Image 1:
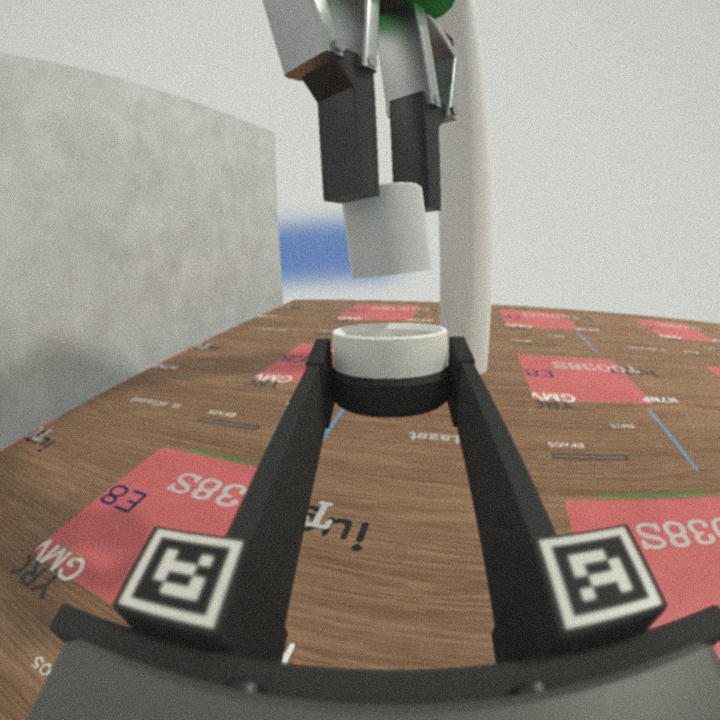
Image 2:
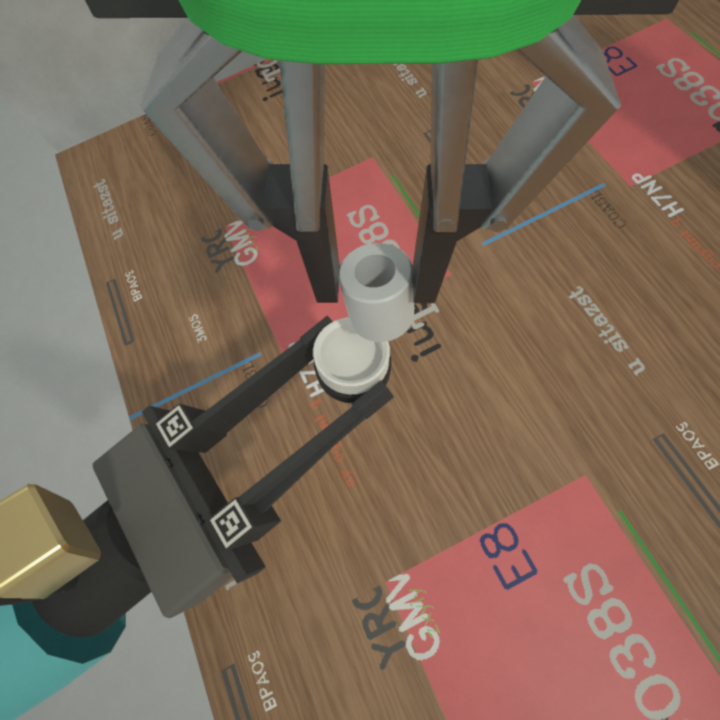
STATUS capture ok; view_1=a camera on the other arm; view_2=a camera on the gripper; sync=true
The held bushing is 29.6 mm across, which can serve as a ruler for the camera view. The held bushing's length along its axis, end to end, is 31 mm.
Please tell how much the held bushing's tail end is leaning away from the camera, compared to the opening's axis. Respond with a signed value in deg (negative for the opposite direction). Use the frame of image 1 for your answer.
-3
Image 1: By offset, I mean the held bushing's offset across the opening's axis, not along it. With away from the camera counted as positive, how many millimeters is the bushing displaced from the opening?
17.3 mm
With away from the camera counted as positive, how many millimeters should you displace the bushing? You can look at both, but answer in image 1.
-17.3 mm
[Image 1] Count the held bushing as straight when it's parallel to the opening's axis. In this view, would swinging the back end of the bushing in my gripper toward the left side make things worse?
Yes
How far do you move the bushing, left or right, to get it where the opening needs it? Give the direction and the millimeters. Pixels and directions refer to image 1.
1.1 mm left
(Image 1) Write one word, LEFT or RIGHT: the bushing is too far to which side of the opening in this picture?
RIGHT
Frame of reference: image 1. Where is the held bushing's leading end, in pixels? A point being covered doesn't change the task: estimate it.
[391, 272]
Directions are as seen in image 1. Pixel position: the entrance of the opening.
[389, 329]
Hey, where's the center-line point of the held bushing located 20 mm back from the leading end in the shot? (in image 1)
[385, 219]
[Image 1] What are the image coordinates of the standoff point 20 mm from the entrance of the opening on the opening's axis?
[388, 268]
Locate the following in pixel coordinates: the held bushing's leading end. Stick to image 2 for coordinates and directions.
[381, 313]
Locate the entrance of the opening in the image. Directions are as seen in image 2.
[351, 350]
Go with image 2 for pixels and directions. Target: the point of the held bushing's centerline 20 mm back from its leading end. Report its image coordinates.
[377, 287]
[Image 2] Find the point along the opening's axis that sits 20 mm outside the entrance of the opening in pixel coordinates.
[349, 330]
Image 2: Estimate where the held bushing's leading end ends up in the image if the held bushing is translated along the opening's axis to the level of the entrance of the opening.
[380, 332]
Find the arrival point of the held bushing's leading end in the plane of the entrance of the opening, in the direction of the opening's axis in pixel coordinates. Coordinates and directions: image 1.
[392, 323]
